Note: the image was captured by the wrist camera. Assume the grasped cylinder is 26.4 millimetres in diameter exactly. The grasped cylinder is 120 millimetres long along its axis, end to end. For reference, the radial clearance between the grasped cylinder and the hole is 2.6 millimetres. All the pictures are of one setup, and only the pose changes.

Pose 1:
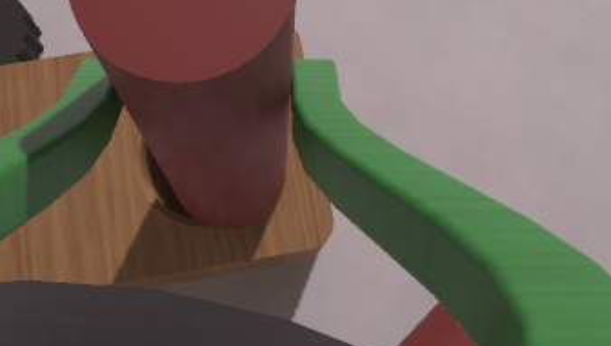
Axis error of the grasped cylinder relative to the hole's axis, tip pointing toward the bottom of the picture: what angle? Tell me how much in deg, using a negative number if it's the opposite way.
3
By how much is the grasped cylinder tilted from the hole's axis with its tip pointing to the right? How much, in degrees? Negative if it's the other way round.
0
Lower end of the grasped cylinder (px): [229, 171]
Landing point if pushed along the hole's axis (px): [229, 172]
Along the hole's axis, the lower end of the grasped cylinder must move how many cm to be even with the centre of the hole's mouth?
Hard to tell from nearly end-on: roughly 0.00 to 1.00 cm. A look from the side would settle it.

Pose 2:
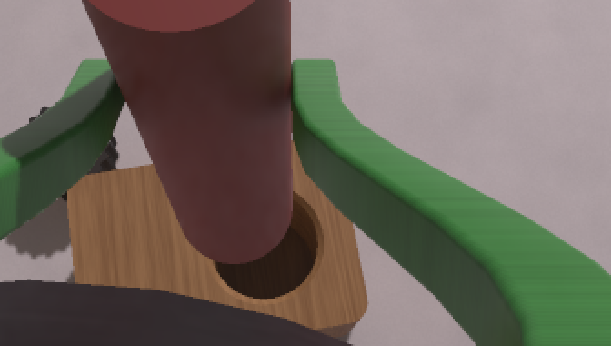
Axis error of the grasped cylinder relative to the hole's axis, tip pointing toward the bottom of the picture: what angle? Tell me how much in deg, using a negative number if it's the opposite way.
4
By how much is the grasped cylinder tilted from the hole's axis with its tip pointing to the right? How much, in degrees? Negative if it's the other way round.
1
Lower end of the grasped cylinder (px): [235, 206]
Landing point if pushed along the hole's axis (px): [245, 249]
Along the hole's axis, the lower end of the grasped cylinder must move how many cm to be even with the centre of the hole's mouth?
Hard to tell from nearly end-on: roughly 4.40 to 7.40 cm. A look from the side would settle it.

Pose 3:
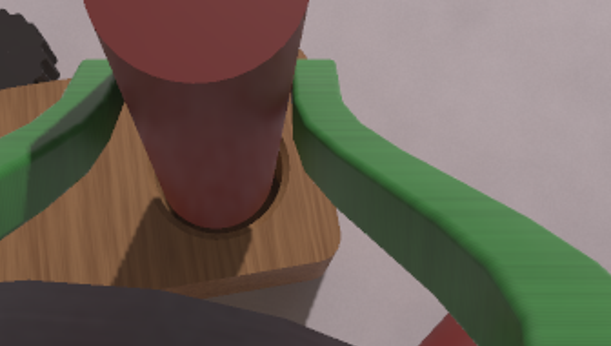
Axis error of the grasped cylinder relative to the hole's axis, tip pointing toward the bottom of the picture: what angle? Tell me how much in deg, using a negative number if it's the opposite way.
0
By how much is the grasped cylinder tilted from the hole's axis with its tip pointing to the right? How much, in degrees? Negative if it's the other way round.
-2
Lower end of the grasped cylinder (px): [216, 171]
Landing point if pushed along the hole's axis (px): [219, 180]
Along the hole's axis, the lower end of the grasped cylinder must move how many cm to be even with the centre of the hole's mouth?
Hard to tell from nearly end-on: roughly 0.00 to 2.10 cm. A look from the side would settle it.

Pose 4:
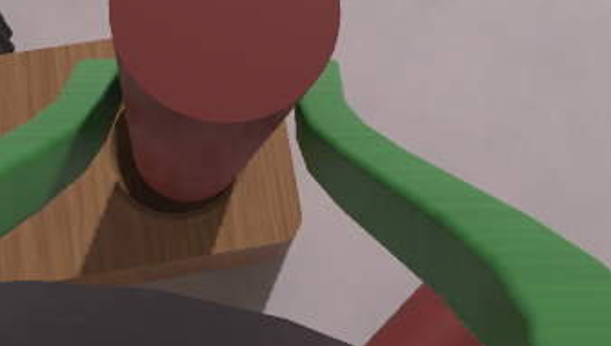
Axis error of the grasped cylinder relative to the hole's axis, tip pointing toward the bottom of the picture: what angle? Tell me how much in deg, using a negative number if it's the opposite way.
-4
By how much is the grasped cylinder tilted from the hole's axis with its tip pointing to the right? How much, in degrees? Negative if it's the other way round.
-5
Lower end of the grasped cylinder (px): [189, 144]
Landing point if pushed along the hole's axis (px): [189, 146]
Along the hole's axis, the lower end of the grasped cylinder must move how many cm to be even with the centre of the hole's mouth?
Hard to tell from nearly end-on: roughly 0.00 to 1.20 cm. A look from the side would settle it.

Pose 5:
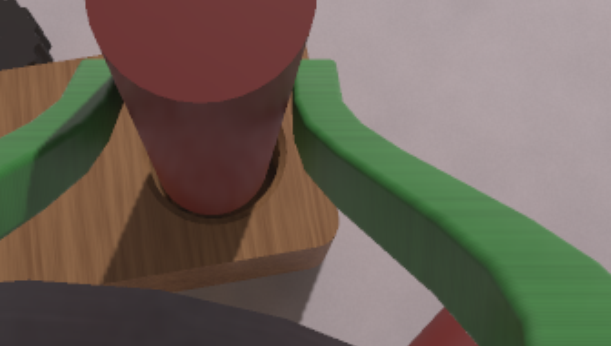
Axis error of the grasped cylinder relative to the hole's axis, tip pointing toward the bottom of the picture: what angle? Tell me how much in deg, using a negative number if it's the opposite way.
-3
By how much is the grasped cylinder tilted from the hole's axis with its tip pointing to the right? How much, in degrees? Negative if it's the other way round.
-3
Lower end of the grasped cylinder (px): [212, 157]
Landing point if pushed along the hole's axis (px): [213, 162]
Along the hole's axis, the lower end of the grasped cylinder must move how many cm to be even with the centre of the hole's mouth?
Hard to tell from nearly end-on: roughly 0.00 to 1.50 cm. A look from the side would settle it.

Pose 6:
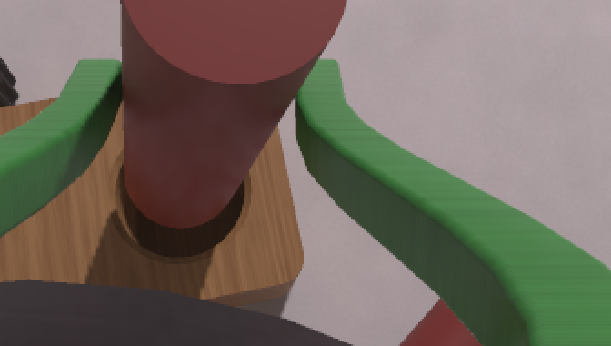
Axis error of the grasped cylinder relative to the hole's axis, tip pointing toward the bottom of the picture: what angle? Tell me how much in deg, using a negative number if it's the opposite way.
0
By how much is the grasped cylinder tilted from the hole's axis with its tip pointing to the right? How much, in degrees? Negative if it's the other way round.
-7
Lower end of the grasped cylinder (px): [181, 170]
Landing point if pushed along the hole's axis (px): [184, 179]
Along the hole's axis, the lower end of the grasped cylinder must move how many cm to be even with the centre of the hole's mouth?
Hard to tell from nearly end-on: roughly 0.00 to 2.10 cm. A look from the side would settle it.

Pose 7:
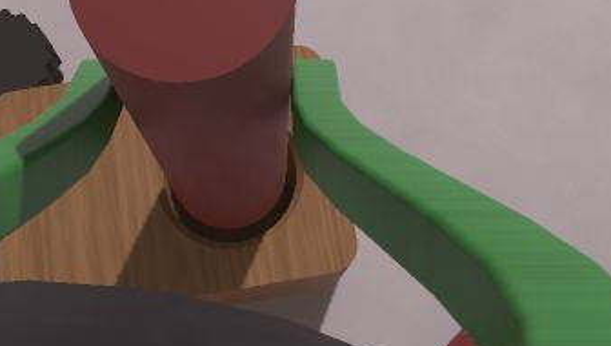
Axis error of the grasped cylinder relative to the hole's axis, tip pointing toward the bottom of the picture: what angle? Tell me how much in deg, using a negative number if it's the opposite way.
0
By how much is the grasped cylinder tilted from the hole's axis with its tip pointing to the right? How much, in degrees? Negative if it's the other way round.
0
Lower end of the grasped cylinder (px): [229, 171]
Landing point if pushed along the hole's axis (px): [229, 174]
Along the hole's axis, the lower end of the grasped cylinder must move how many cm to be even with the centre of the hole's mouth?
Hard to tell from nearly end-on: roughly 0.00 to 1.20 cm. A look from the side would settle it.
